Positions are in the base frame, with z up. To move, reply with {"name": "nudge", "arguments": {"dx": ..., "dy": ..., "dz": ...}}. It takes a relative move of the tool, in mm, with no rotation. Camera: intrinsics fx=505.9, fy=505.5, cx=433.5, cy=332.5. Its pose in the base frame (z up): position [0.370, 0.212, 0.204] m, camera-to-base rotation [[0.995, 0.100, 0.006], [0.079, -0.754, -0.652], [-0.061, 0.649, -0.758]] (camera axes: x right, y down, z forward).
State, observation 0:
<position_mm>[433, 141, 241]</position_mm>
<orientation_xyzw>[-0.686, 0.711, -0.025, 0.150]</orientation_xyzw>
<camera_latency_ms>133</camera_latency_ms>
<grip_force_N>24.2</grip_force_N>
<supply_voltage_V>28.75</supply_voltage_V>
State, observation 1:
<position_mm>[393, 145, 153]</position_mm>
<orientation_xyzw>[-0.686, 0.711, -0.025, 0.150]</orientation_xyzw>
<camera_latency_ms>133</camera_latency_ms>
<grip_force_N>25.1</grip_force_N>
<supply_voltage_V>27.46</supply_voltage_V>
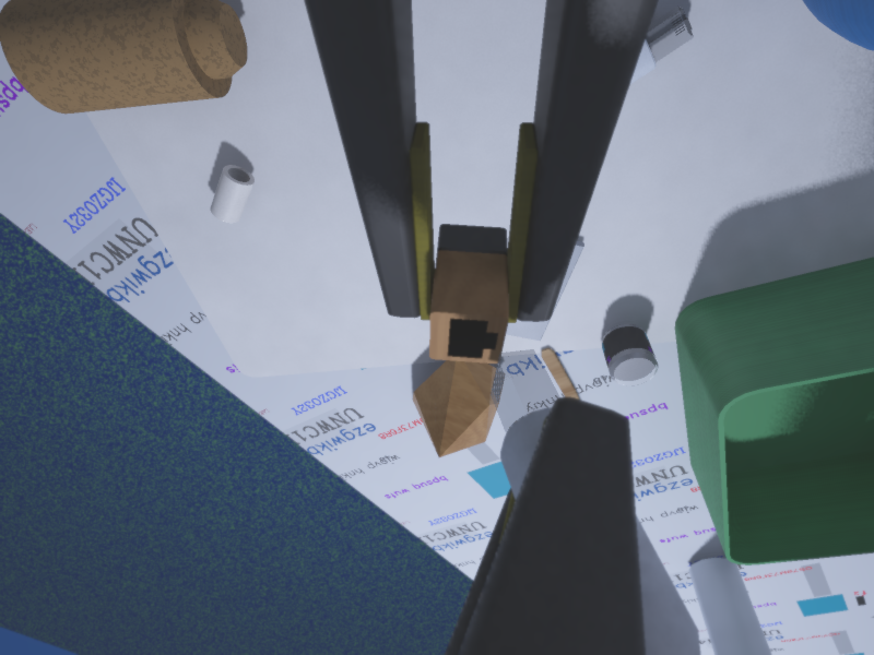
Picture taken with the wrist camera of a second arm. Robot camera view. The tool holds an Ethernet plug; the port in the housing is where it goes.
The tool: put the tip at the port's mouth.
{"name": "nudge", "arguments": {"dx": -9, "dy": 5, "dz": -3}}

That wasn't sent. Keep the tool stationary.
{"name": "nudge", "arguments": {"dx": 0, "dy": 0, "dz": 0}}

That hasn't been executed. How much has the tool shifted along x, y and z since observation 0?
[-40, 4, -88]

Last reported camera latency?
133 ms
